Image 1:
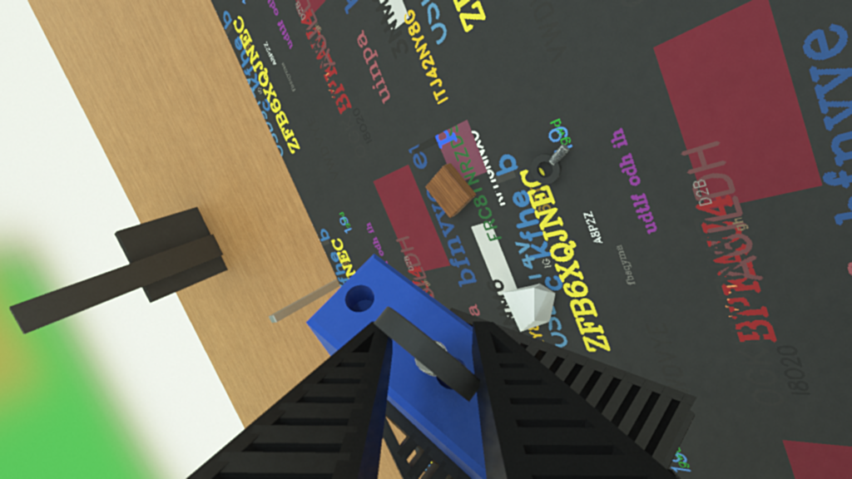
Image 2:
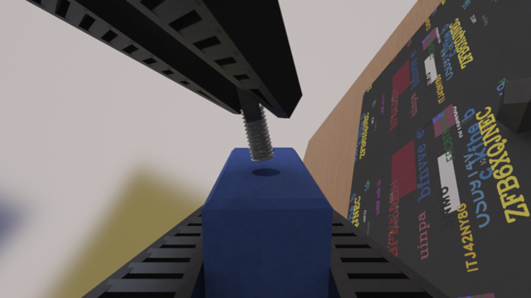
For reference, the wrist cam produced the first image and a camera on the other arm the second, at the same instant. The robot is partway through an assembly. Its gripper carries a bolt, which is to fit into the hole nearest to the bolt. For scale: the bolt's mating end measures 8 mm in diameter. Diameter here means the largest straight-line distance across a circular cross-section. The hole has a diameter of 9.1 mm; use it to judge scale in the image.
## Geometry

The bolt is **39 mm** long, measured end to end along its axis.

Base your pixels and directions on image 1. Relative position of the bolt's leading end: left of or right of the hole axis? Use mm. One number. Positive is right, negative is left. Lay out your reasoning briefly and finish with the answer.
Tip at (436, 361), hole at (451, 372)
Gap along the axis ≈ 3.5 mm
Pushed straight in, it lands at (436, 364)
Its miss has a component of 15.4 px left
Scale that way ≈ 3.56 px/mm
Offset = 15.4 / 3.56 = 4.3 mm
Answer: -4.3

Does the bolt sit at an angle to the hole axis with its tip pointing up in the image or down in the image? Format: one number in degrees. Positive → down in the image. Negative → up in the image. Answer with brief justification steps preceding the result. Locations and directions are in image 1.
Tip at (436, 361)
30 mm back along its center line: (425, 350)
If it were straight, that would be at (437, 324)
The difference has a component of 25.3 px down in the image
At about 4.58 px/mm, that's 25.3 / 4.58 = 5.5 mm
Its tail end leans asin(5.5 / 30) = 11° that way, so its tip points up in the image
Answer: -11

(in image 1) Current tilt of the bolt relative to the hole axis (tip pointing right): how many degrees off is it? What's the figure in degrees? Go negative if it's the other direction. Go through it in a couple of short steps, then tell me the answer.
Tip at (436, 361)
30 mm back along its center line: (425, 350)
If it were straight, that would be at (437, 324)
The difference has a component of 12.0 px left
At about 4.69 px/mm, that's 12.0 / 4.69 = 2.6 mm
Its tail end leans asin(2.6 / 30) = 5° that way, so its tip points right
Answer: 5

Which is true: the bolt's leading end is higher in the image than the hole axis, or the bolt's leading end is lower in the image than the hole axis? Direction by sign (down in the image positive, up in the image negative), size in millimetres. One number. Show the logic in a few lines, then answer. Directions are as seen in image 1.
Tip at (436, 361), hole at (451, 372)
Gap along the axis ≈ 3.5 mm
Pushed straight in, it lands at (436, 364)
Its miss has a component of 8.1 px up in the image
Scale that way ≈ 3.6 px/mm
Offset = 8.1 / 3.6 = 2.2 mm
Answer: -2.2
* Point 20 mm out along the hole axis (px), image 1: (454, 352)
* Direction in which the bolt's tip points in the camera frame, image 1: [0.10, 0.34, 0.94]
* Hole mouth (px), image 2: (266, 172)
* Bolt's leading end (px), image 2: (262, 158)
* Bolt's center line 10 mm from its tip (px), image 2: (256, 129)
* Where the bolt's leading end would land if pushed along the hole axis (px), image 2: (263, 168)
